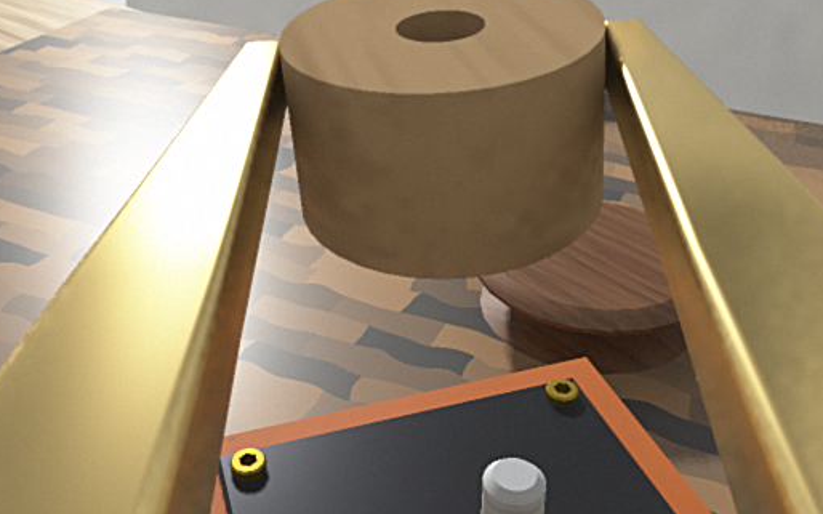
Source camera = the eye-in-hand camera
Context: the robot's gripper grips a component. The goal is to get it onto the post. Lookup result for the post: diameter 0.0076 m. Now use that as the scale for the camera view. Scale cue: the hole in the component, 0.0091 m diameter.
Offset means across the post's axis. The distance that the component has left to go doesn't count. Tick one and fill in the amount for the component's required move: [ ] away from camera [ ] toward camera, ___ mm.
Toward camera, 2.0 mm
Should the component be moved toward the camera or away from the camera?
toward the camera
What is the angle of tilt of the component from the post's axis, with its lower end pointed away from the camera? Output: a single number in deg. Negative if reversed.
2
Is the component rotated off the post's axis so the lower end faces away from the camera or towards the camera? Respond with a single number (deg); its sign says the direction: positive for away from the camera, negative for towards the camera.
2
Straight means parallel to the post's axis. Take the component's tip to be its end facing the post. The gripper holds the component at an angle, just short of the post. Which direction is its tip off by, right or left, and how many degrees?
Right, 4 degrees
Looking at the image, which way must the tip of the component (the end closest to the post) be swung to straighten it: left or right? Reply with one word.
left
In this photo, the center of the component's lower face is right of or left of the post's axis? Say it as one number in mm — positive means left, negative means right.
8.8
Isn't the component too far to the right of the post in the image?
No
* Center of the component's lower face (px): [450, 192]
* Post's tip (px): [514, 474]
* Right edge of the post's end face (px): [537, 475]
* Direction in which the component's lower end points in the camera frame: [0.08, 0.90, 0.42]
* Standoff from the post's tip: 36.9 mm
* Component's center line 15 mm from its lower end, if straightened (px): [454, 64]
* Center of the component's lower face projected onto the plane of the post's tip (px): [443, 456]
